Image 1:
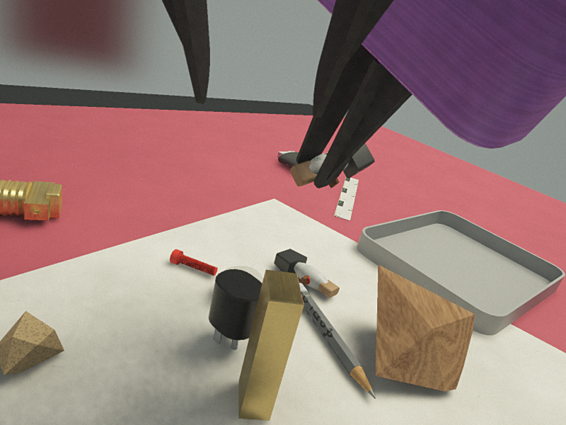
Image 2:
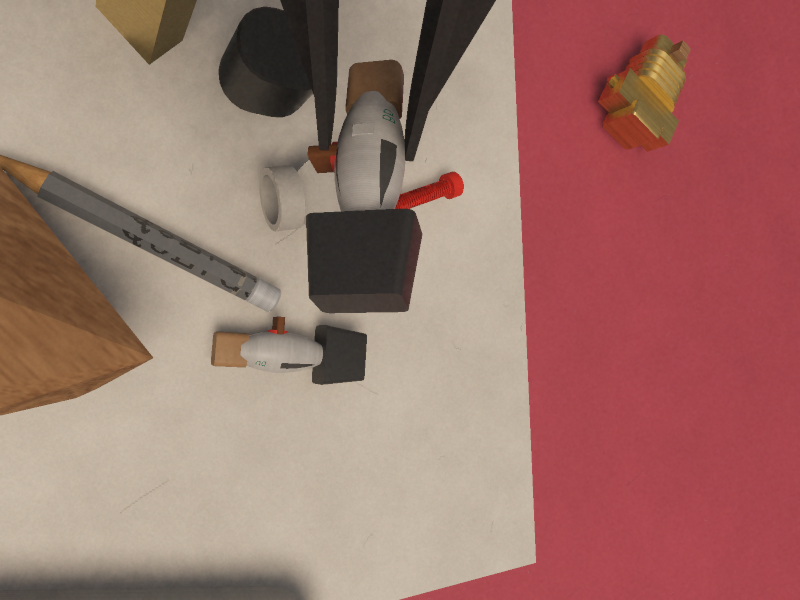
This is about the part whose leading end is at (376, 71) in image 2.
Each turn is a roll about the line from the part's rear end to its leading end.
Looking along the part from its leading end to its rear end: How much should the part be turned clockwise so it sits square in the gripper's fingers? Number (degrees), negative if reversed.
-16.7
